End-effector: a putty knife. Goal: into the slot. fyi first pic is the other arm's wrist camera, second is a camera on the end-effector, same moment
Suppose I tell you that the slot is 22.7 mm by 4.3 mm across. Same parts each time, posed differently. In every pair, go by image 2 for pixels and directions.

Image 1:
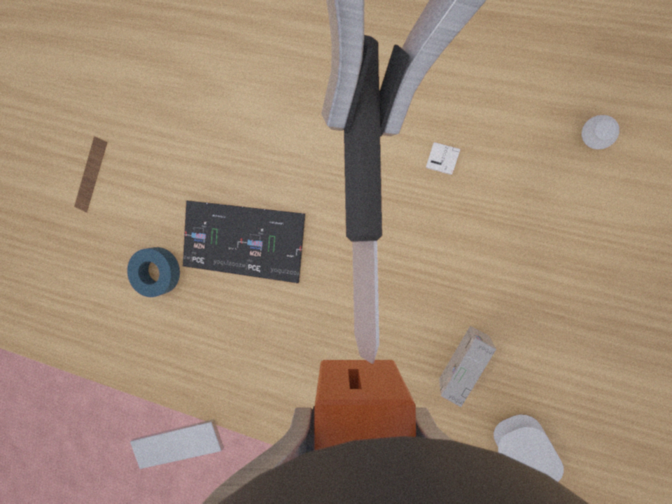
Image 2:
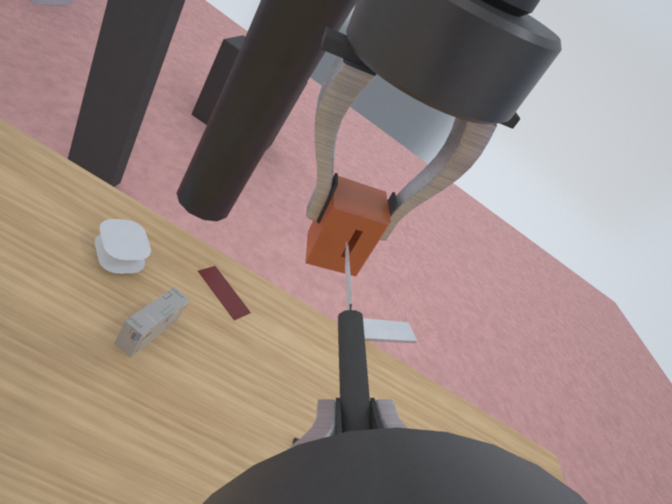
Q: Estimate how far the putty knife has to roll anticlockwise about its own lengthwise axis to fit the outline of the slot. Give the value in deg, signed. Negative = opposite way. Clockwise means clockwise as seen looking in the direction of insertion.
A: -21
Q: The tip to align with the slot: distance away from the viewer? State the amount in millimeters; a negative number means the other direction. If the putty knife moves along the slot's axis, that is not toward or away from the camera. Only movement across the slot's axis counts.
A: 4.1
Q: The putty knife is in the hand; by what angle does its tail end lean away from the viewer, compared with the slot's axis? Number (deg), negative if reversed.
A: 1
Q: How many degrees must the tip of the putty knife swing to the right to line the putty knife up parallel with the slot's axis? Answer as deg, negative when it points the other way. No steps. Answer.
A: 1
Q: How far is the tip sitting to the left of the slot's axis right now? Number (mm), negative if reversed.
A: 3.0
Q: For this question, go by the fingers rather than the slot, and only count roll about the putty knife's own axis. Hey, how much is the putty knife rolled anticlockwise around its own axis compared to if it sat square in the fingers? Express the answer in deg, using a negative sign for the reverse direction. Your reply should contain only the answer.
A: 0

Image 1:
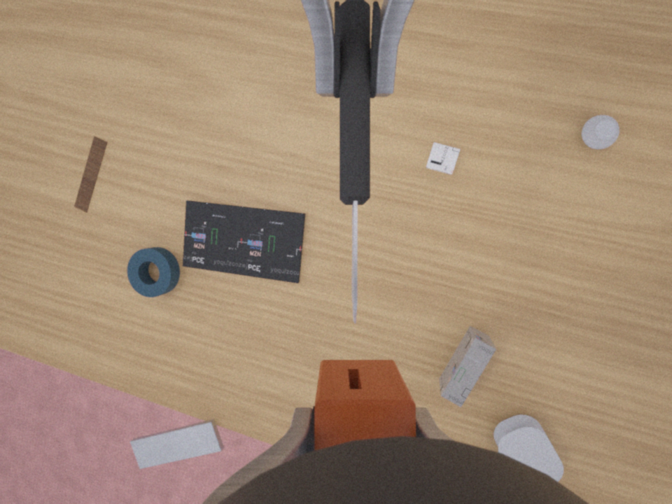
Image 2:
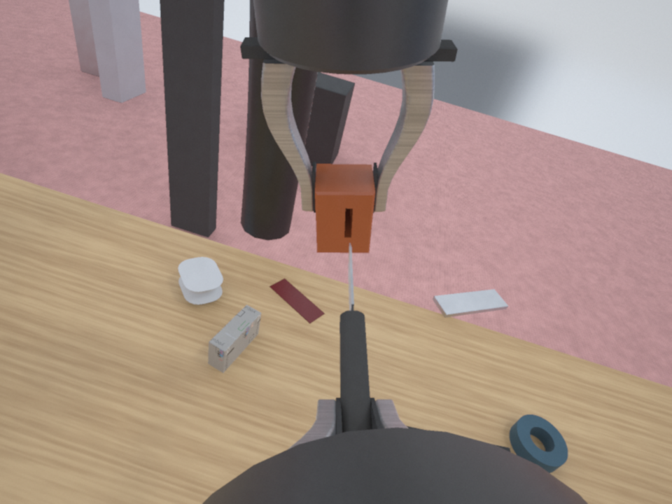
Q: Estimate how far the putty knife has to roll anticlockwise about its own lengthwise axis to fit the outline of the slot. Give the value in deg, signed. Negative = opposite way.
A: 0
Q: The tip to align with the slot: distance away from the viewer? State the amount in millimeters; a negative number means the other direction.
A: 0.0
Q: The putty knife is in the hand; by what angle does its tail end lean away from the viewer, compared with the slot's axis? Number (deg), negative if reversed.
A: 0
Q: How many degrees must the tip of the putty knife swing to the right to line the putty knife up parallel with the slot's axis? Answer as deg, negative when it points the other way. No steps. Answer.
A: 0
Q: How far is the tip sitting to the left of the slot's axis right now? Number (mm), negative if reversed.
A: 0.0
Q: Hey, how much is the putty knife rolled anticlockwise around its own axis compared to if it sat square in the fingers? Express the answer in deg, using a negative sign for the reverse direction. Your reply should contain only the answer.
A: 0

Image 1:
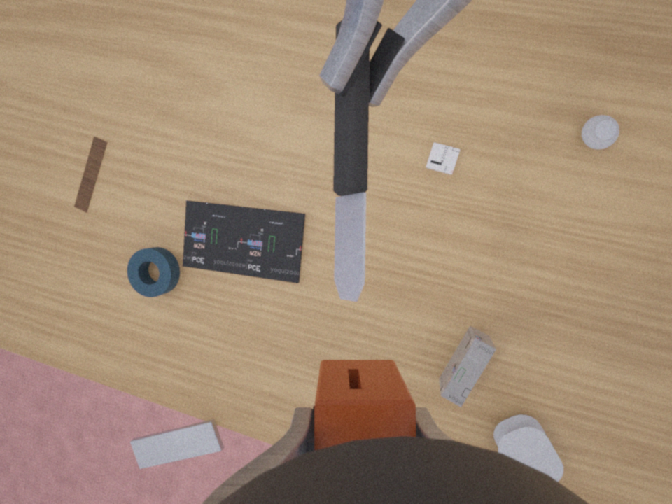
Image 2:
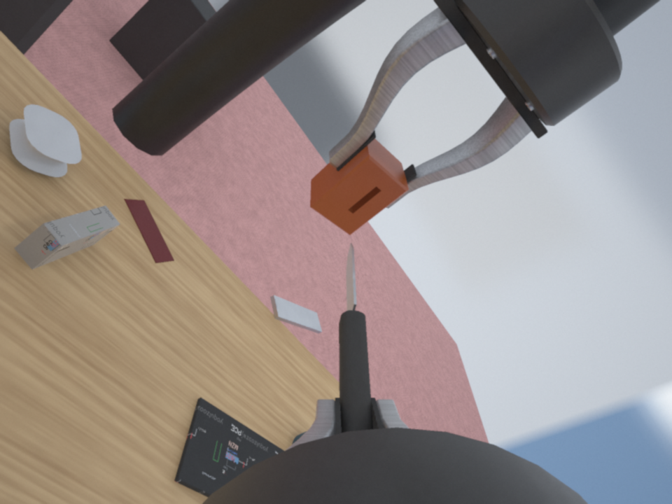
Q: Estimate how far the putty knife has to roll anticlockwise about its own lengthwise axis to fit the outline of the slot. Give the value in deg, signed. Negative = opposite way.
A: -36
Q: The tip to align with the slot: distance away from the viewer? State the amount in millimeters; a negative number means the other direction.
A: -11.6
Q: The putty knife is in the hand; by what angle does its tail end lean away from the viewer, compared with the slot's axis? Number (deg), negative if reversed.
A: 0
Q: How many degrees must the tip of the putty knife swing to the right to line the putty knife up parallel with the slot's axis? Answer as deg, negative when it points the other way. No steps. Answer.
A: -1
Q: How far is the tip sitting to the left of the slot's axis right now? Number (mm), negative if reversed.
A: 11.0
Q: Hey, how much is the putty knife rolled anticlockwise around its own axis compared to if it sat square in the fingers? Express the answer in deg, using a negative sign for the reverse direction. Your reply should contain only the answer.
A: -7
